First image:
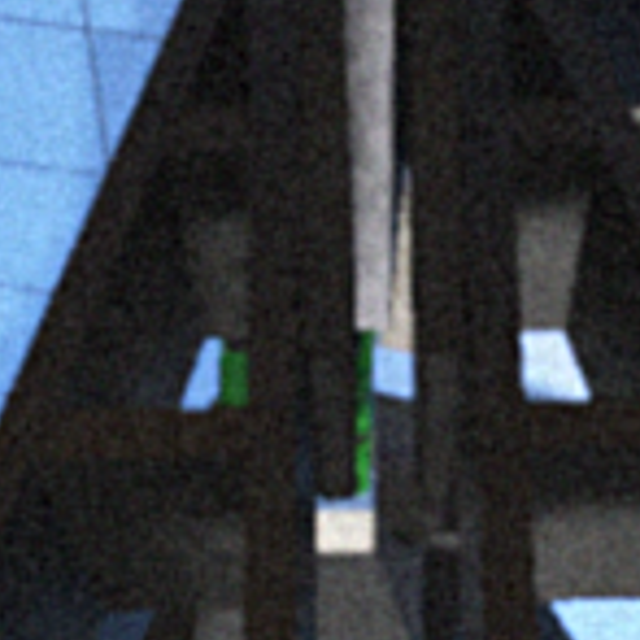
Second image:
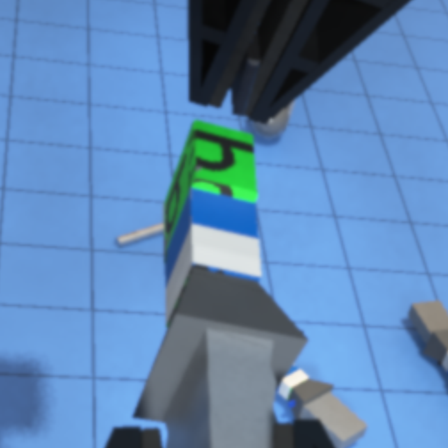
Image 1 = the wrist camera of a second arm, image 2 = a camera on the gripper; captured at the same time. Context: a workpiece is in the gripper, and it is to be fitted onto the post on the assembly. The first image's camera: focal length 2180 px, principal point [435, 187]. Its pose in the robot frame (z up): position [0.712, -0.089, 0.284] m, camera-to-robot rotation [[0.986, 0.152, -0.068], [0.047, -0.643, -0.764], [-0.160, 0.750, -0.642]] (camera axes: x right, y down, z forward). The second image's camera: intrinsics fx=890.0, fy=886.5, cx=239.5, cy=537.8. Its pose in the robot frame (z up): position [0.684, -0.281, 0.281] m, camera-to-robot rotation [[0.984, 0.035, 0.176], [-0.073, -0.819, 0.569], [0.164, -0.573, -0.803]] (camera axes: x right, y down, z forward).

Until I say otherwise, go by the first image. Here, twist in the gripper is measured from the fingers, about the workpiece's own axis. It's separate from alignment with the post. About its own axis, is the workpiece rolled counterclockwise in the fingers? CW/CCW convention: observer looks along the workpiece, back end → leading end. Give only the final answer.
No
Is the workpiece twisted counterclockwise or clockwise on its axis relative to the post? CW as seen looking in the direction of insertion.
Clockwise
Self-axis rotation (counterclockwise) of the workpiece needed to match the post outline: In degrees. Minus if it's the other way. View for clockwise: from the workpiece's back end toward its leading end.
5
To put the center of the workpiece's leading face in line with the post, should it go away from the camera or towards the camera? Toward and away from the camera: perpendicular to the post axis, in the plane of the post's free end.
Towards
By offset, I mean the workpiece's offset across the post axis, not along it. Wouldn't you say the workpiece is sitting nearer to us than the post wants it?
No
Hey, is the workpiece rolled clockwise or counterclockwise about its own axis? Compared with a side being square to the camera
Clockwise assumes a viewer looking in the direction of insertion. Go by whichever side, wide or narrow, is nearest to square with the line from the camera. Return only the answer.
Counterclockwise
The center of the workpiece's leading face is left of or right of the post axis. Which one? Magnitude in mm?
4 mm left
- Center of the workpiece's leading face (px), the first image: [296, 291]
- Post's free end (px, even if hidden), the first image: [379, 255]
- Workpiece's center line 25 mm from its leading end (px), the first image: [309, 486]
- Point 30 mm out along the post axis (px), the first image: [379, 512]
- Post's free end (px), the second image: [246, 91]
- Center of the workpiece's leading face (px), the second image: [206, 171]
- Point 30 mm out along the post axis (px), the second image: [259, 267]
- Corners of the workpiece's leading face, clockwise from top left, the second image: [193, 116], [254, 133], [217, 219], [161, 206]
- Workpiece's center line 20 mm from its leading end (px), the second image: [211, 294]
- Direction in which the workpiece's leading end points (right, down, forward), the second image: [-0.05, -0.90, 0.44]
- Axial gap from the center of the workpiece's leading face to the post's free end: 11 mm
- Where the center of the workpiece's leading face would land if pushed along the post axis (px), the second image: [203, 110]
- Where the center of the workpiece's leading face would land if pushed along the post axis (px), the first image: [288, 175]
